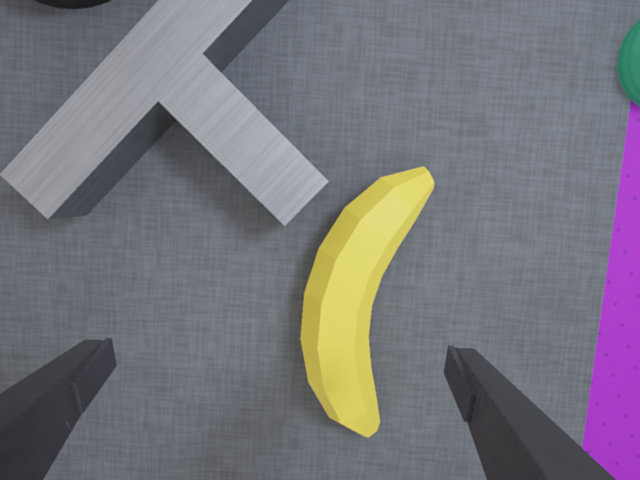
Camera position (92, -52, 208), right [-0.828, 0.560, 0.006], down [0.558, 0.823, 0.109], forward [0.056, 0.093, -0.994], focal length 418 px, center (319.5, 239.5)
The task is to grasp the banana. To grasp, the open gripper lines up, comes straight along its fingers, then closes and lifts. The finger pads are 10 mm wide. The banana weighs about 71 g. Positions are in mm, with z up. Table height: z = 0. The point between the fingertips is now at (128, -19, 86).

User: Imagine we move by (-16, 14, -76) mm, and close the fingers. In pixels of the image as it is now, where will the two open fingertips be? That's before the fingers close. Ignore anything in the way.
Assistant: (234, 297) and (440, 302)

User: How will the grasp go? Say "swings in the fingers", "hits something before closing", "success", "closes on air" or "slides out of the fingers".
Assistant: success
